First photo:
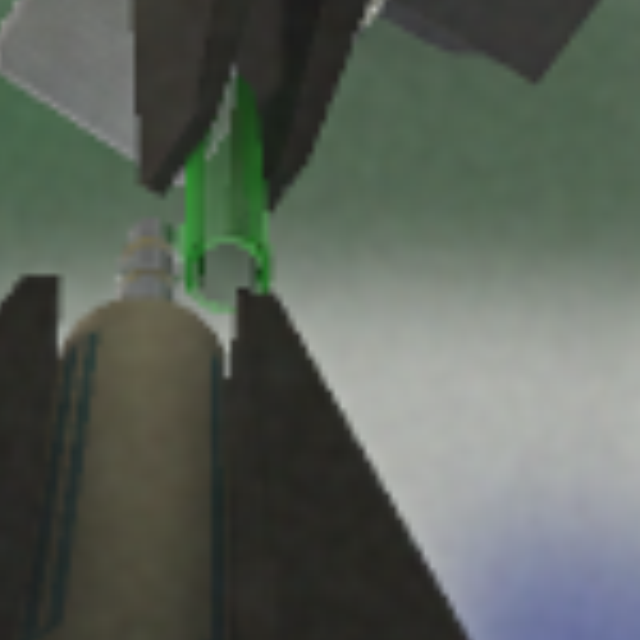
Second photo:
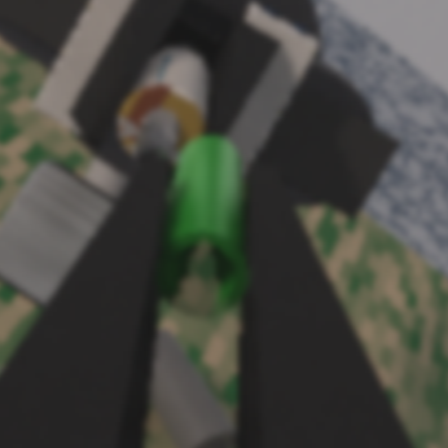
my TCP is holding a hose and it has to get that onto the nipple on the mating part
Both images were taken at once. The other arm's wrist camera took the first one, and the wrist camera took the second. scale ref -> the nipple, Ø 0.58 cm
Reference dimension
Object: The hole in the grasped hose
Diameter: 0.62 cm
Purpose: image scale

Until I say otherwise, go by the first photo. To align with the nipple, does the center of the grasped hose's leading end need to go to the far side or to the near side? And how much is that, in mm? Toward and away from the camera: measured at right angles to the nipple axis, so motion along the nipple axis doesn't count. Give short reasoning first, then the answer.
Leading end at [227, 274], nipple at [151, 240]
Gap along the axis ≈ 1.5 mm
Pushed straight on, it lands at [228, 280]
Its miss has a component of 38.8 px to the far side
Scale that way ≈ 10.04 px/mm
Offset = 38.8 / 10.04 = 3.9 mm
Answer: near side, 3.9 mm
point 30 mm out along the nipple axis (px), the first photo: [159, 136]
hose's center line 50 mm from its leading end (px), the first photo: [221, 110]
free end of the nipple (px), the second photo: [150, 159]
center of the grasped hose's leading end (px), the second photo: [209, 166]
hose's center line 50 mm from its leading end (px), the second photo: [202, 268]
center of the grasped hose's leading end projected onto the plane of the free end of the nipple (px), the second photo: [210, 164]
